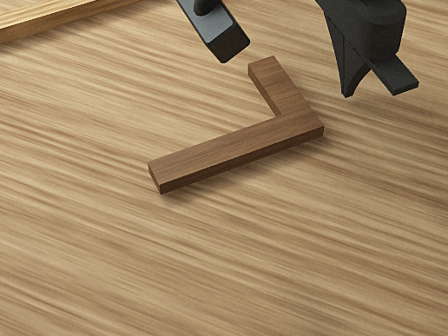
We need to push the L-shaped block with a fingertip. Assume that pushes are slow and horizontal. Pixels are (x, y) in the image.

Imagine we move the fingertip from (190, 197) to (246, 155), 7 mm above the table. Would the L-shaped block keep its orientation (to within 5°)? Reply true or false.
true
